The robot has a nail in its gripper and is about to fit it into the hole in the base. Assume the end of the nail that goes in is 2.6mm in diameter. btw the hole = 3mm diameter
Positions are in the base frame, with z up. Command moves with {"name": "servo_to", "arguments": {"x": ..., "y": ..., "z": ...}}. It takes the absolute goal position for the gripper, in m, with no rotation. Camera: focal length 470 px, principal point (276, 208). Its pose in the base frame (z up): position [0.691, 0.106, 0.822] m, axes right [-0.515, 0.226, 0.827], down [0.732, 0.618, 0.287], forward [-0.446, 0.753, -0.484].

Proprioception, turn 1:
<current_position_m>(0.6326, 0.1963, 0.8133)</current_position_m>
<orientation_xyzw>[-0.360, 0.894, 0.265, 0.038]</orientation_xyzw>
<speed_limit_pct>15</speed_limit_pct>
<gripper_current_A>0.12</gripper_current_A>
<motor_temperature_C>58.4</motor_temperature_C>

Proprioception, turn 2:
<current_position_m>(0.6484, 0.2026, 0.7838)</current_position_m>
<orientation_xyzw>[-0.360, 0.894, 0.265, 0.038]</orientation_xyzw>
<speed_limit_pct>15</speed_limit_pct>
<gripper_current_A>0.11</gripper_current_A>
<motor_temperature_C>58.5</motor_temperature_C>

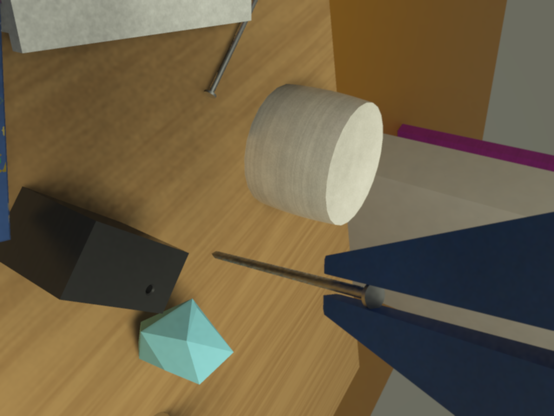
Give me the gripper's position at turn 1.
(0.6326, 0.1963, 0.8133)
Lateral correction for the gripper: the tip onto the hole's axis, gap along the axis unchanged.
{"name": "servo_to", "arguments": {"x": 0.6707, "y": 0.1974, "z": 0.7838}}
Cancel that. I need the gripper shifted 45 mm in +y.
{"name": "servo_to", "arguments": {"x": 0.6484, "y": 0.2476, "z": 0.7838}}
